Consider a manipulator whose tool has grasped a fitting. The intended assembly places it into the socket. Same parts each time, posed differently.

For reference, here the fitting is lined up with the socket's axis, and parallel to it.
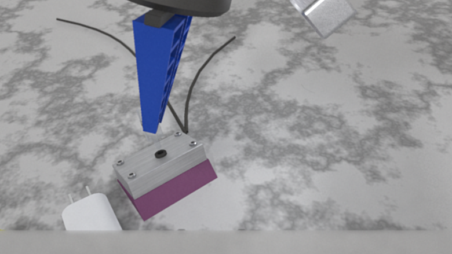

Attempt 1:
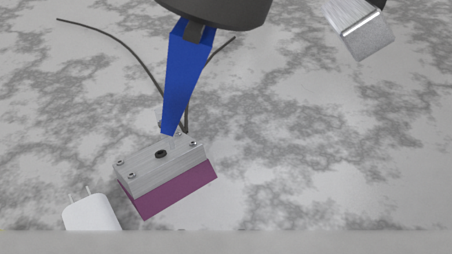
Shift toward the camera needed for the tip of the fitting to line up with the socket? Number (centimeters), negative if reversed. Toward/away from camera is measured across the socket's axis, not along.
-0.51
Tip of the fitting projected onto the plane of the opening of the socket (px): (173, 151)

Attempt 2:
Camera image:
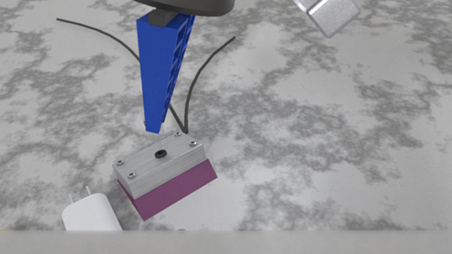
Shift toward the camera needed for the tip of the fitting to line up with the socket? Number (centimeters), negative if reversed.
-0.04
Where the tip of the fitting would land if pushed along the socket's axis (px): (161, 152)

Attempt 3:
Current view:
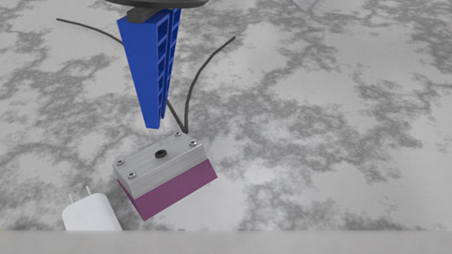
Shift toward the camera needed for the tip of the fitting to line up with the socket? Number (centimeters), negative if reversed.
0.69
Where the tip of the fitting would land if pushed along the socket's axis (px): (162, 147)

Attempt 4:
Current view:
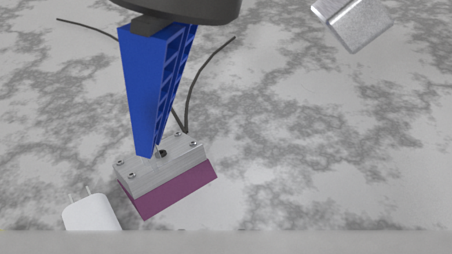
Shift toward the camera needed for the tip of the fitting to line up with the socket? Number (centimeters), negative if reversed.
-3.11
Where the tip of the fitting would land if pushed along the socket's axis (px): (158, 176)

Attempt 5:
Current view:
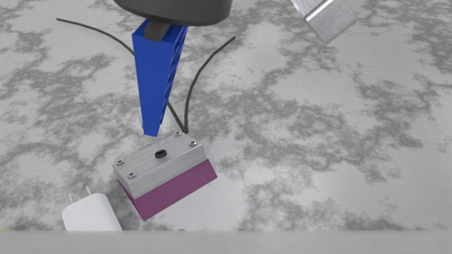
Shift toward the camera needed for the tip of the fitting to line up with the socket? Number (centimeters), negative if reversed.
-0.02
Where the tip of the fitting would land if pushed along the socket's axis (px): (160, 152)

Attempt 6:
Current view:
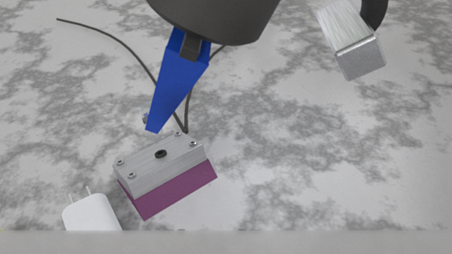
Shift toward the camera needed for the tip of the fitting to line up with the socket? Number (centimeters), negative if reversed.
-0.09
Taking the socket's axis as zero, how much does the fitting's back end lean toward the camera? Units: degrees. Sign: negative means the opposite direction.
16
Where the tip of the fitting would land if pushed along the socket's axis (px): (159, 153)
